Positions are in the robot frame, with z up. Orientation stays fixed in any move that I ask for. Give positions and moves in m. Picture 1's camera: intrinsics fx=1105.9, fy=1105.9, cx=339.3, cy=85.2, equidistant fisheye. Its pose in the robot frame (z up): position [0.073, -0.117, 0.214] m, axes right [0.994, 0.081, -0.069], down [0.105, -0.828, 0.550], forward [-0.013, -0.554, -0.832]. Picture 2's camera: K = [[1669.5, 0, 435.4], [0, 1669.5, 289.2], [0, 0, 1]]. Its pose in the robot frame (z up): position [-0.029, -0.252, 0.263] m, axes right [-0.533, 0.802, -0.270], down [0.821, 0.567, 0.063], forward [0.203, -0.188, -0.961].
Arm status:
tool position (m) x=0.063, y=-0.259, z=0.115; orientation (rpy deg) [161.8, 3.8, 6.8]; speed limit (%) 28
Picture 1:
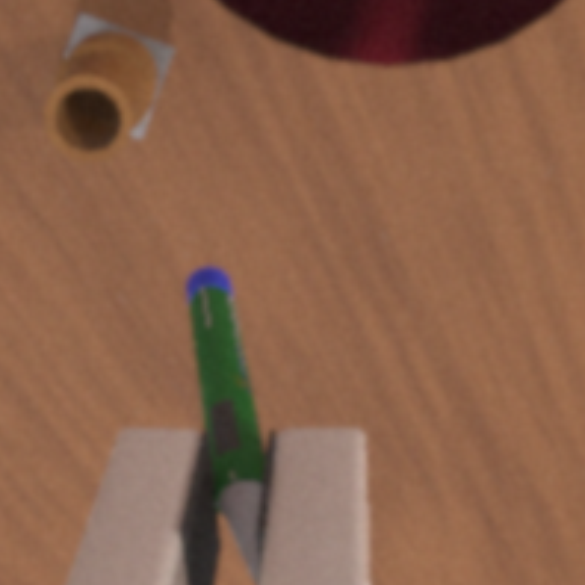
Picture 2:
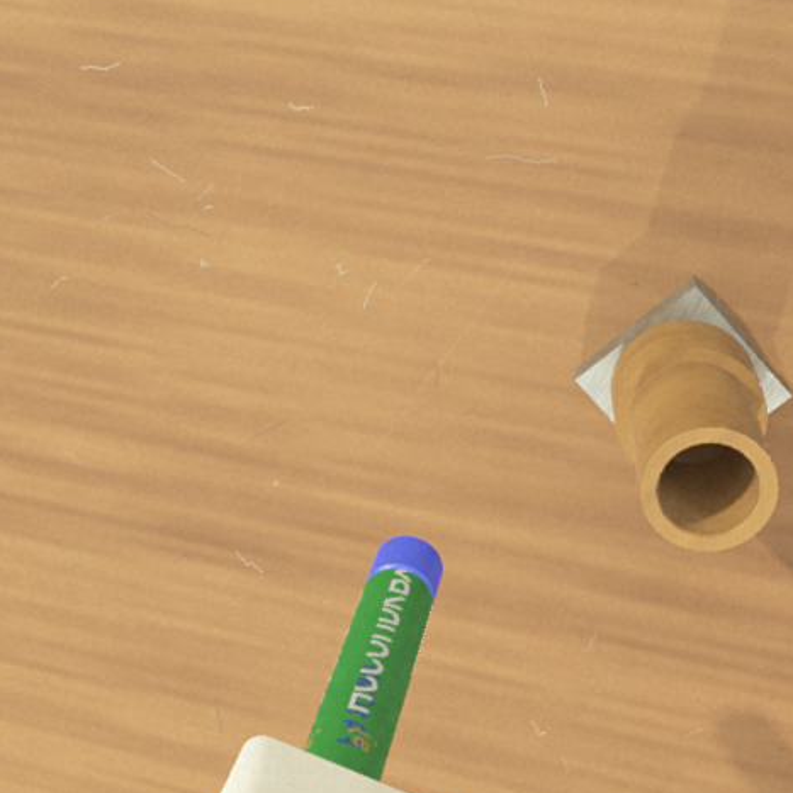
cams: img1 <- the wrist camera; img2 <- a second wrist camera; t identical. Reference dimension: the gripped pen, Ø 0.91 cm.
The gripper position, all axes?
x=0.063, y=-0.259, z=0.115
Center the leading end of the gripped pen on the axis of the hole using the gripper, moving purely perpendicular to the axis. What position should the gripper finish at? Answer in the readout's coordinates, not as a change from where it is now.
x=0.036, y=-0.230, z=0.108
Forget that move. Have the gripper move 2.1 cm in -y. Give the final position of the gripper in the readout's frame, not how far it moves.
x=0.063, y=-0.280, z=0.115
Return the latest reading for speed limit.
28%
